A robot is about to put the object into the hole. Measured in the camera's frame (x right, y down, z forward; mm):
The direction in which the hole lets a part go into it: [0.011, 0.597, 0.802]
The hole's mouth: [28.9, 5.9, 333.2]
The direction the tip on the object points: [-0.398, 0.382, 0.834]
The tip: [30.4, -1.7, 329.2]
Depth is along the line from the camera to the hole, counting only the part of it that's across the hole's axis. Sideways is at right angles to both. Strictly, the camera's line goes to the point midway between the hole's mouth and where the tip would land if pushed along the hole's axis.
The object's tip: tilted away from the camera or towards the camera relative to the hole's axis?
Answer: away
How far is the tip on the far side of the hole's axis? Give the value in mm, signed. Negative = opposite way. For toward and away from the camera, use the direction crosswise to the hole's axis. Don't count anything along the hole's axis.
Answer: 4
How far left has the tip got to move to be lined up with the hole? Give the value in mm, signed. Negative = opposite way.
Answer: 1
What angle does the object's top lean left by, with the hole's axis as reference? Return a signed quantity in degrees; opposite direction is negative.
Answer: -25
